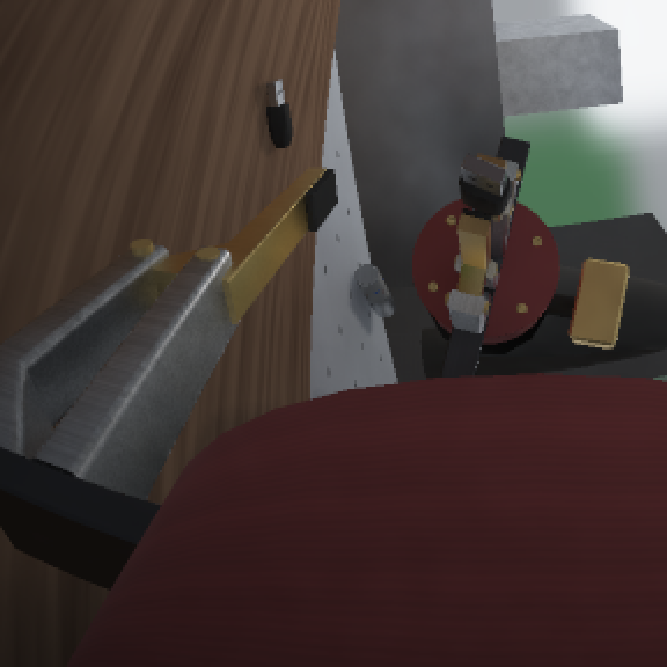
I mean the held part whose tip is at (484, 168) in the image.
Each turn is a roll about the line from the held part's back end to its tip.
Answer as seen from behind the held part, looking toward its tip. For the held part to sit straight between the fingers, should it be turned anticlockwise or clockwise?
clockwise

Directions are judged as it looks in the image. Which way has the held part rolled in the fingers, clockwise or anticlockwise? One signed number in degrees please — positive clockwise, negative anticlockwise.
10

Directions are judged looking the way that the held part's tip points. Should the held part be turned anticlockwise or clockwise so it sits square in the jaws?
clockwise
